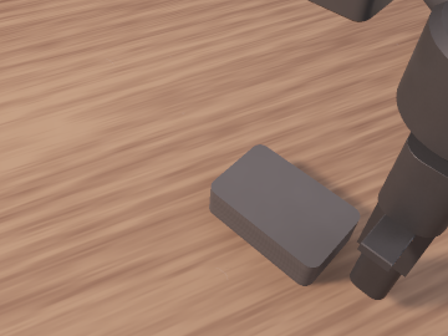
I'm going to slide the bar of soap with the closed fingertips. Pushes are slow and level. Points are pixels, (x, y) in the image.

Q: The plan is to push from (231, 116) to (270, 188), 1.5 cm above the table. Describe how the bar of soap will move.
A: It slides along with almost no turn.
